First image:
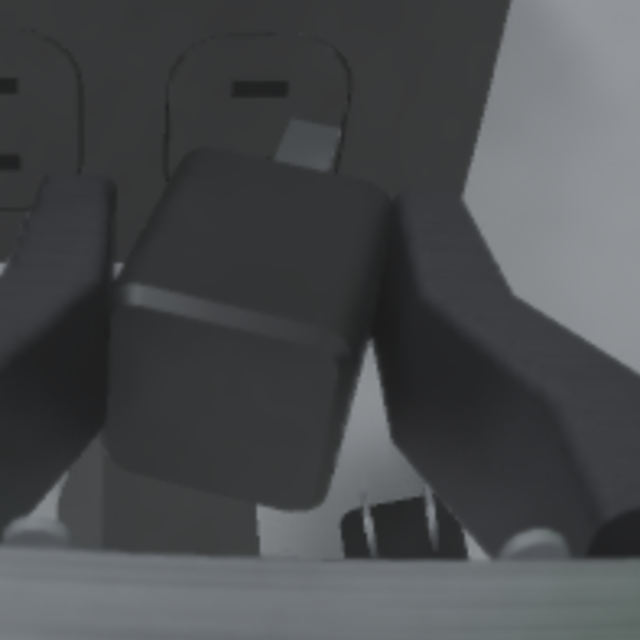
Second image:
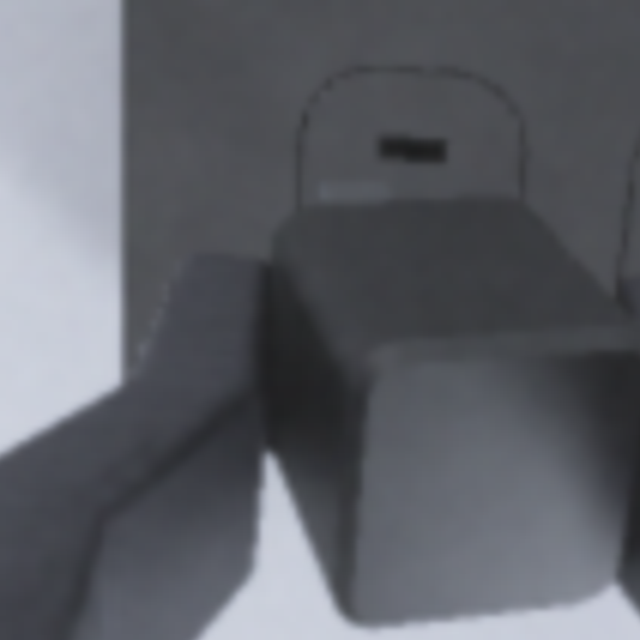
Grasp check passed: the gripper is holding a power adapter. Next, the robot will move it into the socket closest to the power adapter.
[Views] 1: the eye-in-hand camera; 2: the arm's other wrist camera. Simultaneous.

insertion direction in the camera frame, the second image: [0.05, -0.38, 0.92]
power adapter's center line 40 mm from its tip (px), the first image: (230, 376)
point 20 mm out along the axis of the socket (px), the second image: (401, 269)
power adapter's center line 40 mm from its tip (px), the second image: (475, 451)
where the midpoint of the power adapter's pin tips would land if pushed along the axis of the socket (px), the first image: (300, 121)
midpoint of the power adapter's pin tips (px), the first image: (310, 169)
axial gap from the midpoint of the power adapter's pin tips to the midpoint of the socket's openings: 10.3 mm
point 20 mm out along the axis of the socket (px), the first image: (270, 228)
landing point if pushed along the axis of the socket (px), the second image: (352, 215)
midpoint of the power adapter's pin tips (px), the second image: (345, 245)
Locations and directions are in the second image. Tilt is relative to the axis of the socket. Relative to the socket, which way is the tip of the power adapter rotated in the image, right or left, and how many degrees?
Left, 19.5 degrees
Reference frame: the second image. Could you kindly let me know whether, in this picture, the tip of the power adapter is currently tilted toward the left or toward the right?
The tip is tilted toward the left.
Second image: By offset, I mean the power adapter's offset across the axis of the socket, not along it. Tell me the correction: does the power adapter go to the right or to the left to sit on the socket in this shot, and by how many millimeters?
To the right, 5.7 millimeters
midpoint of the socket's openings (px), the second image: (407, 207)
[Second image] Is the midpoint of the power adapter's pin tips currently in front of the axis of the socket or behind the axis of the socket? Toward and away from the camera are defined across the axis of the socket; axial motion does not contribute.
behind
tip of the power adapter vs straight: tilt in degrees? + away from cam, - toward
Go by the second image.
-3.5°
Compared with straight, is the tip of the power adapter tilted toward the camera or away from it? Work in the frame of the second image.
The tip is tilted 3.5° toward the camera.
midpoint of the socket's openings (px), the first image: (256, 128)
